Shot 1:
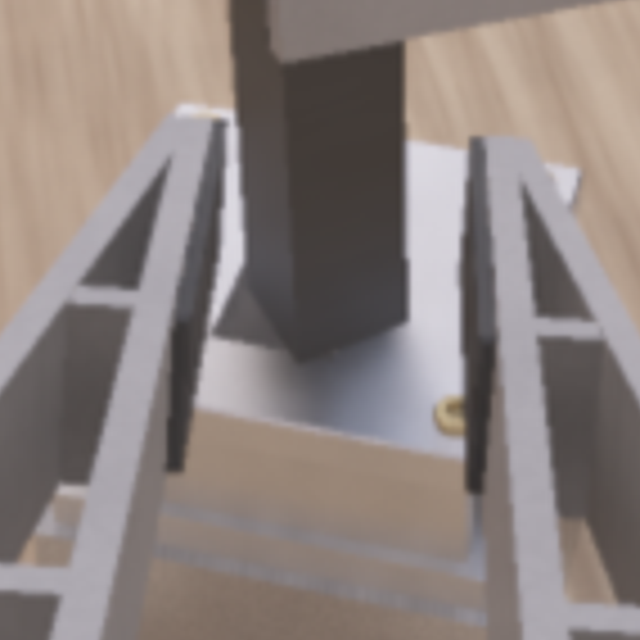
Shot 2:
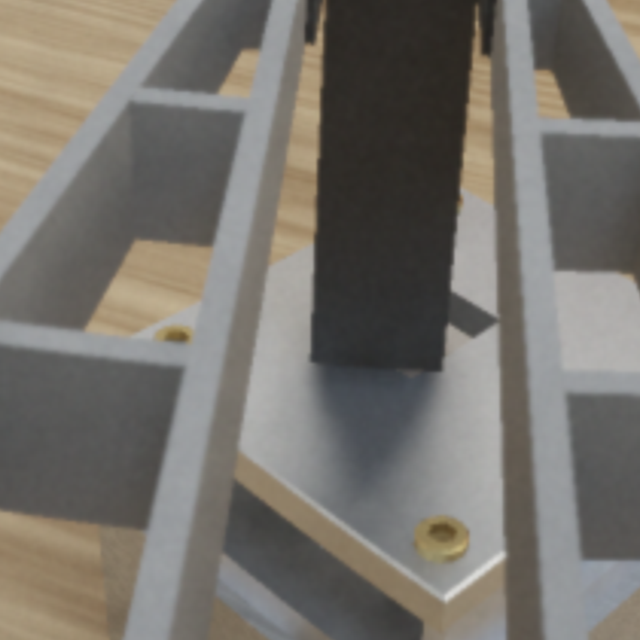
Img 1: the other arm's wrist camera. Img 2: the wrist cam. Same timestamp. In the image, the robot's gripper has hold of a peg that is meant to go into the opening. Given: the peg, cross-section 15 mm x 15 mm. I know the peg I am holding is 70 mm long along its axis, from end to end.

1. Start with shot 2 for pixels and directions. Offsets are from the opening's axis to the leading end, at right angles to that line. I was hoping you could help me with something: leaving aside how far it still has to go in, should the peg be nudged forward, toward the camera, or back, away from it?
back
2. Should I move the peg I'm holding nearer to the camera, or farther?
I should move it farther.
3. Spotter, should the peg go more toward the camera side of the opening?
No
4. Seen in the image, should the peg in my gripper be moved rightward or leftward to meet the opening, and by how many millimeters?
Rightward, 3.4 mm
